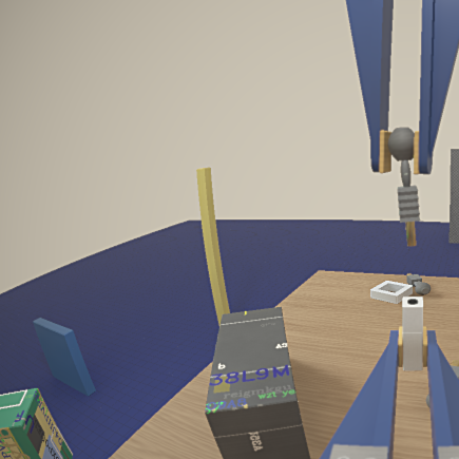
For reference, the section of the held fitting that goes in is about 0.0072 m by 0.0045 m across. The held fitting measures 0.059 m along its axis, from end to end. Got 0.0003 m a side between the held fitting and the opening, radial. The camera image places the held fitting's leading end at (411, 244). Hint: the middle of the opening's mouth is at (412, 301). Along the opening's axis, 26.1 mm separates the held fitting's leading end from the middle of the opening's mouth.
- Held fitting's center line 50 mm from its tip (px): (403, 145)
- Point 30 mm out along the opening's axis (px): (412, 243)
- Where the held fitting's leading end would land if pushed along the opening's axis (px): (411, 292)
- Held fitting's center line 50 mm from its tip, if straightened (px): (411, 145)
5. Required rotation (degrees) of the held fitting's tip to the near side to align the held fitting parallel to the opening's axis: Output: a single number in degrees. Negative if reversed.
-2
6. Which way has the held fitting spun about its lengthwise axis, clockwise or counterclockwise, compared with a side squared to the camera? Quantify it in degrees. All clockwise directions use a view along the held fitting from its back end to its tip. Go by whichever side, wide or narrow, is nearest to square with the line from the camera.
Unclear from this view: somewhere between 21° clockwise and 14° counterclockwise. A closer look or another angle would help.
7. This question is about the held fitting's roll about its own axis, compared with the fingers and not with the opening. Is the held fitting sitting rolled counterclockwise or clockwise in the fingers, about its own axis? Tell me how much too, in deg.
Unclear from this view: somewhere between 1° clockwise and 34° counterclockwise. I'd look again from closer, or from another side.
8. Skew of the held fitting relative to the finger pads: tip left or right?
Right
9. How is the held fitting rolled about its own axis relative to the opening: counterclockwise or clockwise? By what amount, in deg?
Unclear from this view: probably between 12° clockwise and 23° counterclockwise. I'd look again from closer, or from another side.
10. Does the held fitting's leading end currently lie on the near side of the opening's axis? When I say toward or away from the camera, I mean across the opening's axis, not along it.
No
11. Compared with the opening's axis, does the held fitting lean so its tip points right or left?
Right
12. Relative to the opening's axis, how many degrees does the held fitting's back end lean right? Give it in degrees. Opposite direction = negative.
-4
